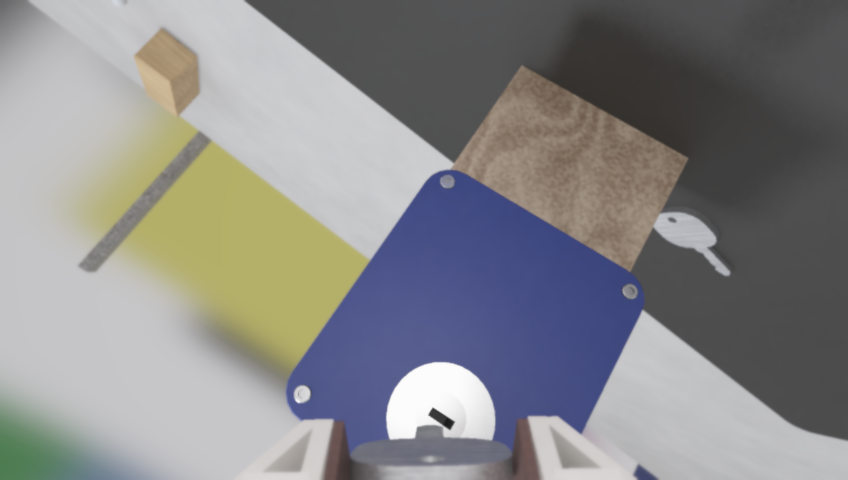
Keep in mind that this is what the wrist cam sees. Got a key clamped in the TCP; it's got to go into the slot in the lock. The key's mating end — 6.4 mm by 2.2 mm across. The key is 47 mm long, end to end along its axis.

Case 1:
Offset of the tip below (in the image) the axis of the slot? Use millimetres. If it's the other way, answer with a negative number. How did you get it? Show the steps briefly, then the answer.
Tip at [430, 429], slot at [441, 418]
Gap along the axis ≈ 6.8 mm
Pushed straight in, it lands at [428, 427]
Its miss has a component of 9.2 px down in the image
Scale that way ≈ 4.4 px/mm
Offset = 9.2 / 4.4 = 2.1 mm
Final answer: 2.1
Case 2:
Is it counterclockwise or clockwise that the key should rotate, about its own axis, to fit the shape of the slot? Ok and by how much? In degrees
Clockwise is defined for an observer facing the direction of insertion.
33° clockwise
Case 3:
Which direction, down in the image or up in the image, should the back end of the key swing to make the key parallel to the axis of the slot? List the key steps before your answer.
Tip at [430, 429]
30 mm back along its center line: [431, 454]
If it were straight, that would be at [442, 440]
The difference has a component of 14.2 px down in the image
At about 6.34 px/mm, that's 14.2 / 6.34 = 2.2 mm
Its back end leans asin(2.2 / 30) = 4° that way, so its tip points up in the image
Final answer: Up
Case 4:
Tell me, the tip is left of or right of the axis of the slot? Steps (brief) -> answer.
Tip at [430, 429], slot at [441, 418]
Gap along the axis ≈ 6.8 mm
Pushed straight in, it lands at [428, 427]
Its miss has a component of 12.6 px left
Scale that way ≈ 4.12 px/mm
Offset = 12.6 / 4.12 = 3.1 mm
Final answer: Left
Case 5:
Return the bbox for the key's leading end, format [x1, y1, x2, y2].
[426, 424, 434, 434]
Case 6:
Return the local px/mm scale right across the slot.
4.1
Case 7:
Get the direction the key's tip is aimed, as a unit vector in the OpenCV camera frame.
[0.01, 0.23, 0.97]
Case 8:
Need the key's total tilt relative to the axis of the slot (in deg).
6
